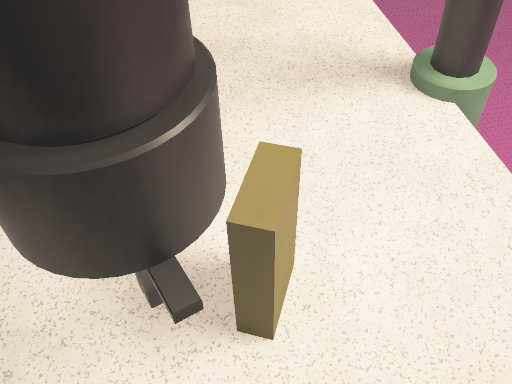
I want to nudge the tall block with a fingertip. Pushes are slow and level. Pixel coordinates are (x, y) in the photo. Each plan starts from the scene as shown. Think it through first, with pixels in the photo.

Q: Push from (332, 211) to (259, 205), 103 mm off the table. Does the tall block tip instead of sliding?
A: Center of mass: (266, 247)
The push is 103 mm up, and the edge of the base is 14 mm past the center of mass.
Tipping takes table friction over about 0.1, and most tables have more.
Answer: Yes

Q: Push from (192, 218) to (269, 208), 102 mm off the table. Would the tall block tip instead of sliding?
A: Center of mass: (266, 247)
The push is 102 mm up, and the edge of the base is 16 mm past the center of mass.
Tipping takes table friction over about 0.2, and most tables have more.
Answer: Yes
